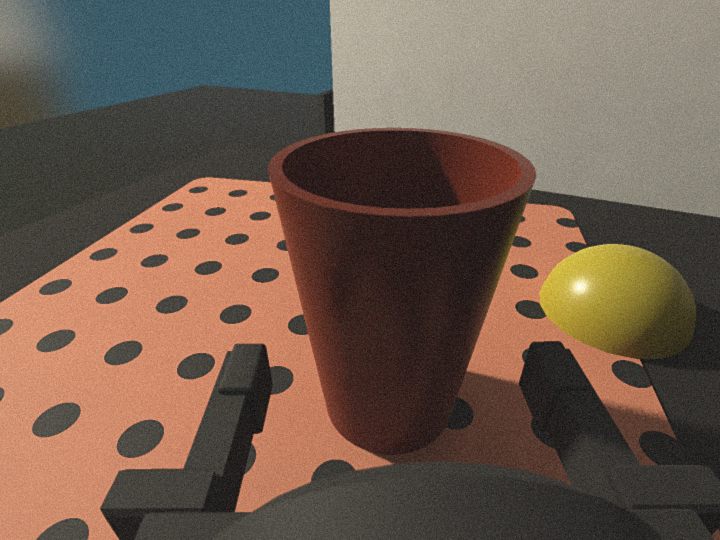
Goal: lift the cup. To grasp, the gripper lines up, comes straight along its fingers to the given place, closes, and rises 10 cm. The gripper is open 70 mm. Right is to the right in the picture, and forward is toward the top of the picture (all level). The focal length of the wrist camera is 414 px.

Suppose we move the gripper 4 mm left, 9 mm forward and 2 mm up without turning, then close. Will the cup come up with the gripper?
No

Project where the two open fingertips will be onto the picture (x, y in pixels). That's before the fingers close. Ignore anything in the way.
(261, 337) and (500, 335)

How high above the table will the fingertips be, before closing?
47 mm
